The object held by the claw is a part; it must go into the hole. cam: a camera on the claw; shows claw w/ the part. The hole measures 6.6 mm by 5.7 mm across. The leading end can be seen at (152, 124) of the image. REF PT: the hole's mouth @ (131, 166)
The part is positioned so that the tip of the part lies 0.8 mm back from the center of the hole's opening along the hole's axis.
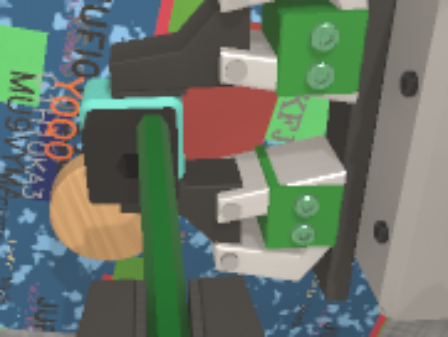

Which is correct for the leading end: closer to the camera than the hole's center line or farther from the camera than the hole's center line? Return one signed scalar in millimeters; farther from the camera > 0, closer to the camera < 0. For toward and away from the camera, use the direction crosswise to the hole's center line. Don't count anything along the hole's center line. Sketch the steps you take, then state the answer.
Leading end at (152, 124), hole at (131, 166)
Gap along the axis ≈ 0.8 mm
Pushed straight in, it lands at (152, 122)
Its miss has a component of 44.0 px closer to the camera
Scale that way ≈ 4.42 px/mm
Offset = 44.0 / 4.42 = 10.0 mm
Answer: -10.0

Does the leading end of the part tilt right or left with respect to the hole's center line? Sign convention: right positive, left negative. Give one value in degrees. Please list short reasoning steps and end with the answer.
Leading end at (152, 124)
30 mm back along its center line: (161, 247)
If it were straight, that would be at (152, 212)
The difference has a component of 11.1 px right
At about 6.47 px/mm, that's 11.1 / 6.47 = 1.7 mm
Its back end leans asin(1.7 / 30) = 3° that way, so its leading end points left
Answer: -3

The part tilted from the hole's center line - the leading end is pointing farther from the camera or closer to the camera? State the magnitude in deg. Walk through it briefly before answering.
If it were straight, the part would be seen about 26° from end-on
It's seen about 40° from end-on
Its back end leans 40 - 26 = 14° farther from the camera, so its leading end points closer to the camera
Answer: 14 degrees closer
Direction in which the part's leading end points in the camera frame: [-0.06, -0.69, 0.72]
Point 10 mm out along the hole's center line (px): (130, 192)
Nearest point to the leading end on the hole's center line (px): (131, 168)
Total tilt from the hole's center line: 14 degrees
